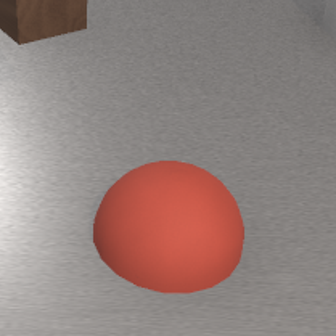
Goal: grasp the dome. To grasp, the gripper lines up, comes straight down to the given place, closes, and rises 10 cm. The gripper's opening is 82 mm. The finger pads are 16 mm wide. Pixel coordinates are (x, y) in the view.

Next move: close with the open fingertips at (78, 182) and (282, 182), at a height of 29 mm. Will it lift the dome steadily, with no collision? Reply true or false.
false
